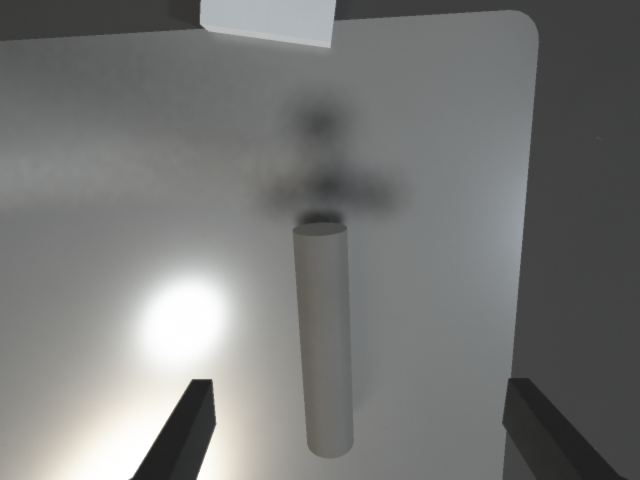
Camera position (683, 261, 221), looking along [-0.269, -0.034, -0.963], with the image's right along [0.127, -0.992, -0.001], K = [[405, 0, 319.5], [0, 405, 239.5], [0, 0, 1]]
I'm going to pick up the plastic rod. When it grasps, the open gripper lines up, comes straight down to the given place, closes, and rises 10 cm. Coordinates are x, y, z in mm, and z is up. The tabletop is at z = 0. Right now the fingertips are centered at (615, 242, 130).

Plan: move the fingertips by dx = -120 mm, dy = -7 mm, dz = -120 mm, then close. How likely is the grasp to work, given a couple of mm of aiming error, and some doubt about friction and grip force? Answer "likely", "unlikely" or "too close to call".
likely

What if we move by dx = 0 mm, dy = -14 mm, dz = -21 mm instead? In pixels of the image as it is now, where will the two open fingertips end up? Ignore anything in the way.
(275, 364) and (519, 363)

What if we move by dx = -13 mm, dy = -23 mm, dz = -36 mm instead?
(302, 375) and (514, 374)

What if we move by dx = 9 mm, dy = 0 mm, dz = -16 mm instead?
(229, 340) and (489, 340)

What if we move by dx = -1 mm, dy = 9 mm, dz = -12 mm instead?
(194, 374) and (456, 373)

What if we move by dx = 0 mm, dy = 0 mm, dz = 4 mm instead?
(210, 411) and (511, 411)

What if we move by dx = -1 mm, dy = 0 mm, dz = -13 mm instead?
(225, 375) and (485, 374)

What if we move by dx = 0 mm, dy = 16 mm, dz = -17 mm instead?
(176, 359) and (428, 358)
